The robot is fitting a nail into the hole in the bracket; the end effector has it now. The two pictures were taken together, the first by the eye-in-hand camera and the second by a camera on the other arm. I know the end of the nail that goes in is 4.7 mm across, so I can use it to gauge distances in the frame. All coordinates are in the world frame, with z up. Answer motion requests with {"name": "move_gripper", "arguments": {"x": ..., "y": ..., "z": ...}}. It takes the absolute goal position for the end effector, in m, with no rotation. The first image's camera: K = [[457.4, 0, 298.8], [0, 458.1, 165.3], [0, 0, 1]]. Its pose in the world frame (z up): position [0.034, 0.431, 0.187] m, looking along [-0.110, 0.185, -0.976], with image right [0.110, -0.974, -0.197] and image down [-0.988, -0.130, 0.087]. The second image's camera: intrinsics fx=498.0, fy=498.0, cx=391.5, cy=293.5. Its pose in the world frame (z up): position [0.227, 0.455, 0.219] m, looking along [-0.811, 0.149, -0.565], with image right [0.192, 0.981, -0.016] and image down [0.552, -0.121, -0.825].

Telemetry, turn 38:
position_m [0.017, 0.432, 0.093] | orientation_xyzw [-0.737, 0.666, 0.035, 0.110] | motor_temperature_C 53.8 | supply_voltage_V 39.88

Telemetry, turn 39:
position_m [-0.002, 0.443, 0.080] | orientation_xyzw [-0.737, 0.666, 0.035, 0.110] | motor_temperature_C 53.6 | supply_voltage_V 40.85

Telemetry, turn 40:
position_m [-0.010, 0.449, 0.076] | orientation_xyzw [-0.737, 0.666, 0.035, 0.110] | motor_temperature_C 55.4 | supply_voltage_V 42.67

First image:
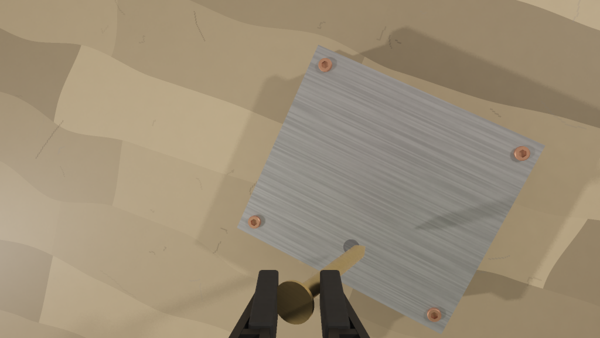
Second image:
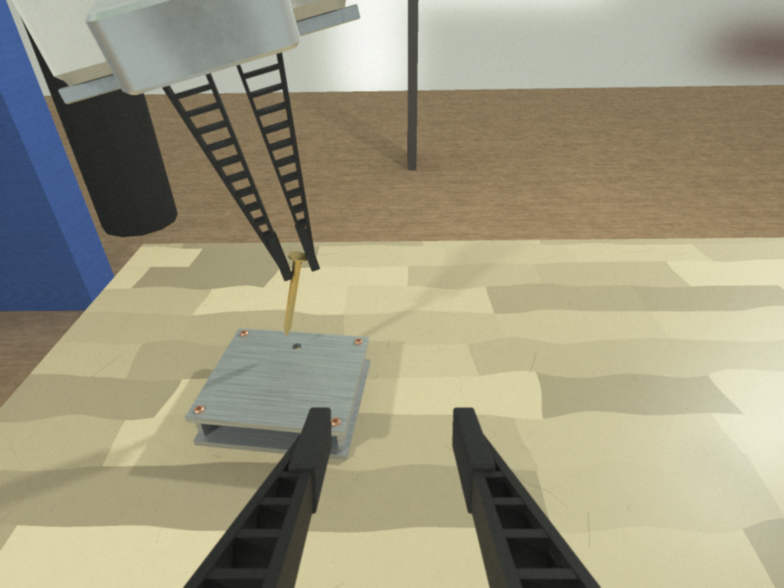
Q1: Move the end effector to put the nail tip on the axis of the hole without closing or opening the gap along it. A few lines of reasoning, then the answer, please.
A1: Now at [-0.010, 0.449, 0.076]
Move by [-0.004, 0.005, 0.000]
x: -0.010 - 0.004 = -0.014
y: 0.449 + 0.005 = 0.454
z: 0.076 + 0.000 = 0.076
Answer: {"name": "move_gripper", "arguments": {"x": -0.014, "y": 0.454, "z": 0.076}}
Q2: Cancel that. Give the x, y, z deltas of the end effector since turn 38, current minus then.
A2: [-0.027, 0.017, -0.017]
